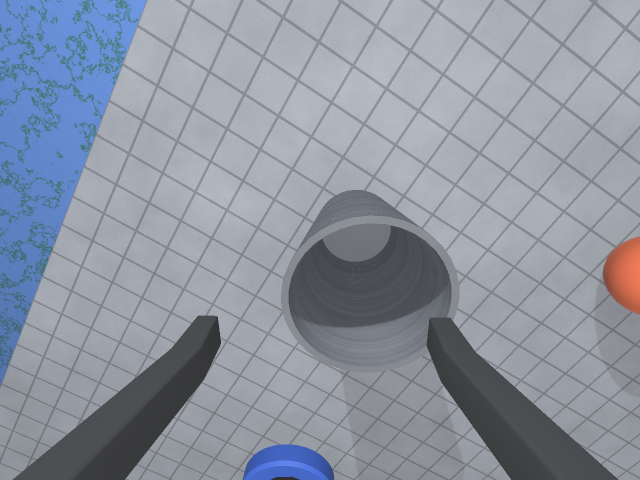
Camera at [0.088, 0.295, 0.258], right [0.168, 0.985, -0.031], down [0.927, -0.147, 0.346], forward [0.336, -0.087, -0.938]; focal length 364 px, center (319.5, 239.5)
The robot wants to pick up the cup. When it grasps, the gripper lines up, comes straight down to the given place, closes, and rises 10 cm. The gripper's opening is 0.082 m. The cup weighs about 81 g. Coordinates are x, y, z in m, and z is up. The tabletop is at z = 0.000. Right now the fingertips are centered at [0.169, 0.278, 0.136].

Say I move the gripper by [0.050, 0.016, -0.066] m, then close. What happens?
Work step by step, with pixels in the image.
Open fingertips: [297, 333] and [433, 334]
Their height above the table: 0.070 m
Way in: clear.
The fingers overlap it by 0.037 m from their tips.
They meet a corner or a slope.
That's too steep for friction to hold.
Answer: It slips out as the fingers close.

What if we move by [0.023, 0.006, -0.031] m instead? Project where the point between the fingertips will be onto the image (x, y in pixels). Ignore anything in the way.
[343, 333]

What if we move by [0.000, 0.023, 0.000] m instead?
[382, 324]
